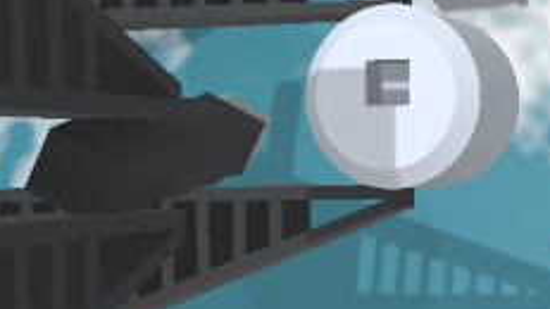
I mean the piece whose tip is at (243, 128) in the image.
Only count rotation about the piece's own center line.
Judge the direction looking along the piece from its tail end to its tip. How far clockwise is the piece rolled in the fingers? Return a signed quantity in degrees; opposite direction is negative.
29
